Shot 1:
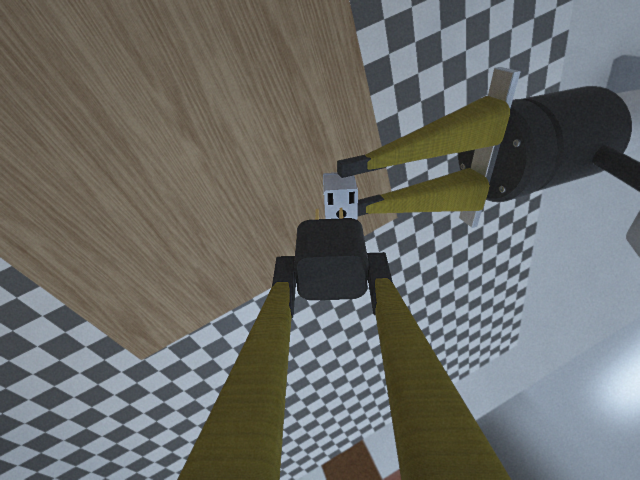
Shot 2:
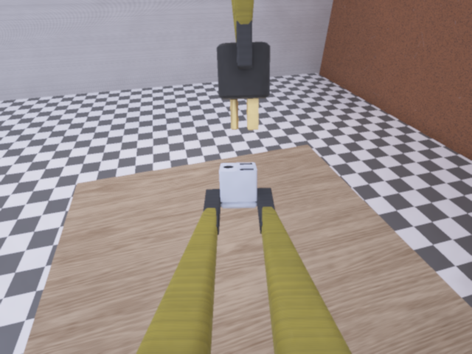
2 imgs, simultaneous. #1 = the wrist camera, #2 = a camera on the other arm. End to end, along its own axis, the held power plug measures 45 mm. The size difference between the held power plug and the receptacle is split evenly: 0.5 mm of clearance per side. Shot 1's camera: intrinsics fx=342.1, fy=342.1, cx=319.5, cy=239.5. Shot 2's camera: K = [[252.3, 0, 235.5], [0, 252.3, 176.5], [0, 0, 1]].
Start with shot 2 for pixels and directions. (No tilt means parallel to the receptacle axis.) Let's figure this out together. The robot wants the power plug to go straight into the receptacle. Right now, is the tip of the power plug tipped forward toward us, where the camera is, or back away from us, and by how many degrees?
Forward toward us, 2 degrees.
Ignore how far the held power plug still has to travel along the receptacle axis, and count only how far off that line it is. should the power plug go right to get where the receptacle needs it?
no
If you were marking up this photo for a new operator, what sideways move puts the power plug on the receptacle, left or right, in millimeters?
Left, 4.3 mm
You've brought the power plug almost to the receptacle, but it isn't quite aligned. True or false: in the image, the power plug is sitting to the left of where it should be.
False
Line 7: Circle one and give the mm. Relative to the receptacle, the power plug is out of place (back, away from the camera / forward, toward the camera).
Back, away from the camera, 8.2 mm
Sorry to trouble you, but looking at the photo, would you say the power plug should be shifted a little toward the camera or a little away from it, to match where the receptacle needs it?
toward
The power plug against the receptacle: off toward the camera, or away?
away
